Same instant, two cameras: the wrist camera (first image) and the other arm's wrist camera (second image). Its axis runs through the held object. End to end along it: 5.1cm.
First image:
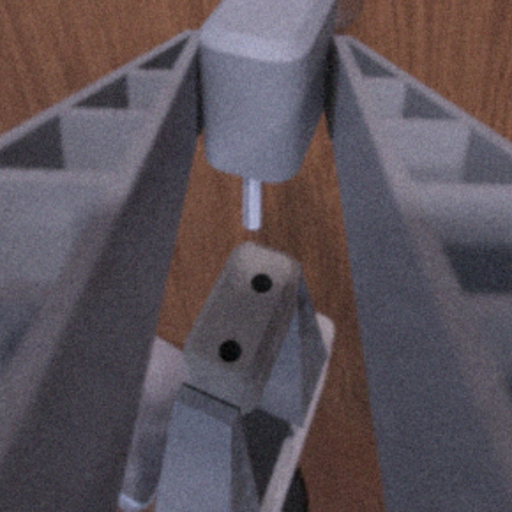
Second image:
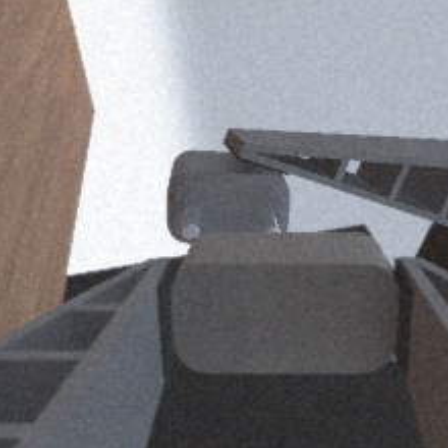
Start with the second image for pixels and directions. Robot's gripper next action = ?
Tilt the held object's rear end 6° right, pivoting on its leading end. Twist it 4° clockwise, as seen from its rear end. Shift the held object 1.55 cm right. Then guide it straight in.
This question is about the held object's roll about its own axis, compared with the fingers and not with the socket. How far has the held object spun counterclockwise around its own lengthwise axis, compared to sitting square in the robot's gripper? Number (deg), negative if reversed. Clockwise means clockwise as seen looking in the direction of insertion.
-17
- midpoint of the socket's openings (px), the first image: (246, 315)
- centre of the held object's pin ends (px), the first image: (266, 192)
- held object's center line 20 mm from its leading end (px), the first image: (268, 128)
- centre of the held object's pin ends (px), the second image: (230, 234)
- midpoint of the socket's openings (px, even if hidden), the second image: (299, 286)
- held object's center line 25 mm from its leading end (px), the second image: (228, 206)
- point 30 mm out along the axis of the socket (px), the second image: (296, 242)
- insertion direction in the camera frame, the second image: [0.00, 0.37, -0.93]
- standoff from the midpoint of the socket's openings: 3.03 cm
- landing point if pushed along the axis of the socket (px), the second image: (219, 278)
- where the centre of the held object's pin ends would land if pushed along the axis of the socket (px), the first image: (264, 261)
